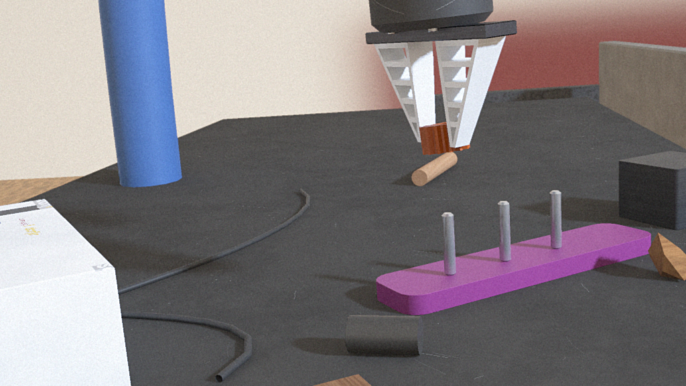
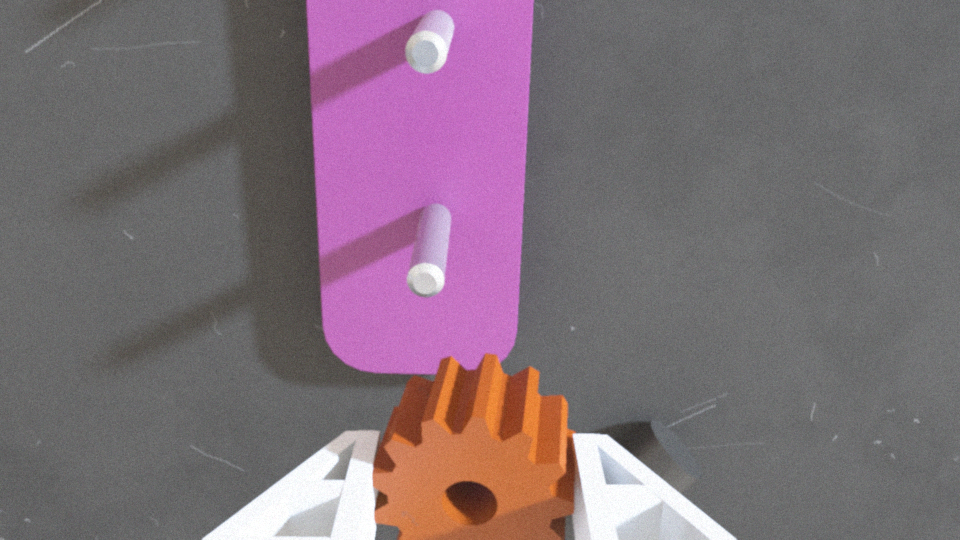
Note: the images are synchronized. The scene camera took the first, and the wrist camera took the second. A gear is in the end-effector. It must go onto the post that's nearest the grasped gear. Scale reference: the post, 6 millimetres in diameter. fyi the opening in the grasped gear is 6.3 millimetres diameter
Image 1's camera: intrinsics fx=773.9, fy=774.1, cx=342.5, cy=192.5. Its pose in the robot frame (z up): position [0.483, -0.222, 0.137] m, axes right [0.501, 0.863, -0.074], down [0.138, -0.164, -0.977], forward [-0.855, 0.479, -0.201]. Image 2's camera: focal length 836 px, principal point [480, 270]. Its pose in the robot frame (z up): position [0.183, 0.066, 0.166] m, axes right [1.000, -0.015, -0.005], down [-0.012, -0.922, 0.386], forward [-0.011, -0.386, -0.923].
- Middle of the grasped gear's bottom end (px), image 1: [446, 150]
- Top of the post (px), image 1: [447, 213]
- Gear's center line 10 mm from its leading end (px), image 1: [443, 130]
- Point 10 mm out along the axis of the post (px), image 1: [446, 194]
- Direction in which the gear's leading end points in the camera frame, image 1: [0.16, 0.98, 0.12]
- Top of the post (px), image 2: [425, 283]
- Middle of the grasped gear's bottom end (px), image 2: [482, 432]
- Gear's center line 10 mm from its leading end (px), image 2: [473, 484]
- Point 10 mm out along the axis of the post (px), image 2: [420, 309]
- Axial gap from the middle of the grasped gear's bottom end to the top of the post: 33.9 mm
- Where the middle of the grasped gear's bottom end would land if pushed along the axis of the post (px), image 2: [483, 315]
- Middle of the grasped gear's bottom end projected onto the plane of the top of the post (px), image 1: [449, 218]

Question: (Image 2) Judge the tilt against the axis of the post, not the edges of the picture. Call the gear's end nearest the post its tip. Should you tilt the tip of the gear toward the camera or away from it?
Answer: away

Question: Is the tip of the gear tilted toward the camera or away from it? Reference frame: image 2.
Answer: toward

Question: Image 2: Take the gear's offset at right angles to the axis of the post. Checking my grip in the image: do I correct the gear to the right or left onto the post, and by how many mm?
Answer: Left, 9.8 mm

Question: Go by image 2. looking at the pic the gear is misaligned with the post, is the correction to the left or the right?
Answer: to the left

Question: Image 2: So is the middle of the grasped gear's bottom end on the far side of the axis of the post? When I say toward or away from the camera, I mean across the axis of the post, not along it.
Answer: Yes

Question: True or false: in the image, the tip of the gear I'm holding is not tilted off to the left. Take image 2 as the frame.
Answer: True

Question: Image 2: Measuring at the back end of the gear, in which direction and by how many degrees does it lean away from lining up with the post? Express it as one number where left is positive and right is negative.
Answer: +6°

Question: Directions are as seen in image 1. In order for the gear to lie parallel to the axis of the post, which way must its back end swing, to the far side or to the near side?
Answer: Near side

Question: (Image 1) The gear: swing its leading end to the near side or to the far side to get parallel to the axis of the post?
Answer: Far side
